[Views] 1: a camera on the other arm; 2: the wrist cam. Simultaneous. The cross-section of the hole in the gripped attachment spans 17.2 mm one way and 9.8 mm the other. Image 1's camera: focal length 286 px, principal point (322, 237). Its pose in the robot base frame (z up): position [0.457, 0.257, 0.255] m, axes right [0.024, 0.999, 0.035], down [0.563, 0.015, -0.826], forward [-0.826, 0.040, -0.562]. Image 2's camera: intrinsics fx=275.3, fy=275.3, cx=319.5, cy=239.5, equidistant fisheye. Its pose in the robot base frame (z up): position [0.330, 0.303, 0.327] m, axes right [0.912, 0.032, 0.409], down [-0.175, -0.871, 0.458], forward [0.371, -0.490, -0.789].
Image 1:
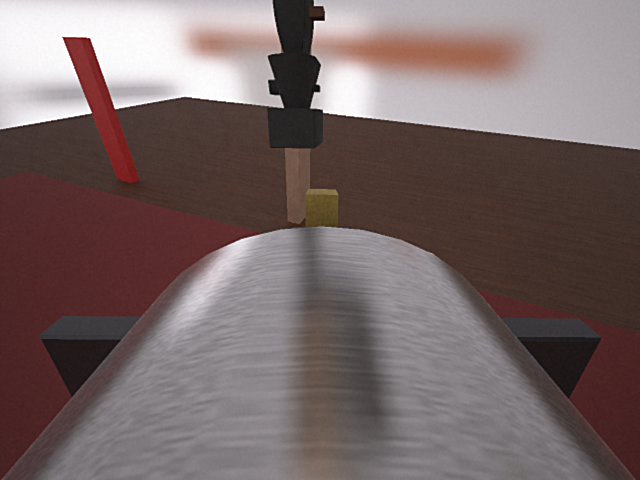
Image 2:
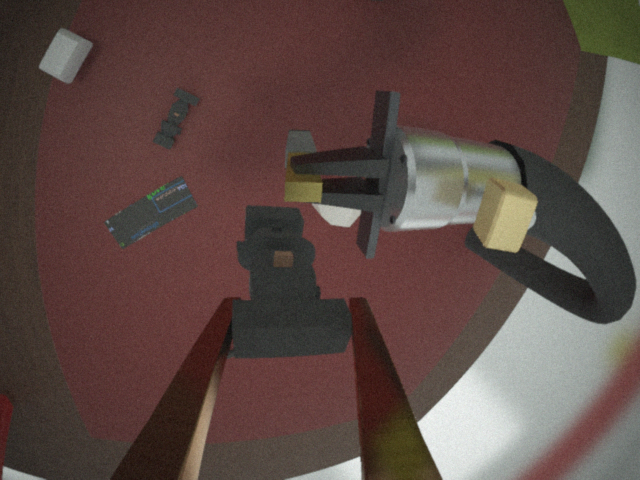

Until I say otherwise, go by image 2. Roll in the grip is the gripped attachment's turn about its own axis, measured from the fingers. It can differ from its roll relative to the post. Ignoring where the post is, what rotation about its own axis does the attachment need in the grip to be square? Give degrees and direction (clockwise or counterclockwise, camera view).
11° counterclockwise
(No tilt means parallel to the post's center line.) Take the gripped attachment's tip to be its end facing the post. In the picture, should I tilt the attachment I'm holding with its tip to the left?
No
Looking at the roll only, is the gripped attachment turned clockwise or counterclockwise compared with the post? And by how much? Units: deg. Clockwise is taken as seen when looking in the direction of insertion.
6 degrees clockwise
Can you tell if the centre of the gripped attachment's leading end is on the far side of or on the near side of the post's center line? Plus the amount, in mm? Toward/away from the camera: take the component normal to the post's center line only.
9 mm to the far side
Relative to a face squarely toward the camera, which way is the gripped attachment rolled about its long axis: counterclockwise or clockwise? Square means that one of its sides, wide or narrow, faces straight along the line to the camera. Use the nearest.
Clockwise
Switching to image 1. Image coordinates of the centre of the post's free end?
(321, 191)
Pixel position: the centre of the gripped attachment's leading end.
(298, 144)
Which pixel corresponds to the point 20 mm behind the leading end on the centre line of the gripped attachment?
(296, 80)
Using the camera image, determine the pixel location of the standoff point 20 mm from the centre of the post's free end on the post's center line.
(322, 124)
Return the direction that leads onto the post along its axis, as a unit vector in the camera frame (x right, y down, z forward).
[-0.01, 0.97, 0.26]
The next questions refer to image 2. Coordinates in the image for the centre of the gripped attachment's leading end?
(271, 222)
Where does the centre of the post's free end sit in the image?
(303, 192)
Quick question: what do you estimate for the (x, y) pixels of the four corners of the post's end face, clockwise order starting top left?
(285, 181), (322, 182), (320, 202), (284, 201)
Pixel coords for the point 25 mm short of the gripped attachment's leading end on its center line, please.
(276, 255)
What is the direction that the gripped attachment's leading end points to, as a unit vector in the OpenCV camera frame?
[-0.23, -0.50, 0.84]
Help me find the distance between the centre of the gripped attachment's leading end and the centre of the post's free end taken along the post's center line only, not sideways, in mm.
15
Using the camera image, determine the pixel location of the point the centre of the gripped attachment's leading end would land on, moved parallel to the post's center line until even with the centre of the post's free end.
(273, 208)
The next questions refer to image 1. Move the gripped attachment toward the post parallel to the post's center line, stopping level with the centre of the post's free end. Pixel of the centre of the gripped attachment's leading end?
(299, 187)
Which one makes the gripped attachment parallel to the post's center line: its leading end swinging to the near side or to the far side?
Near side
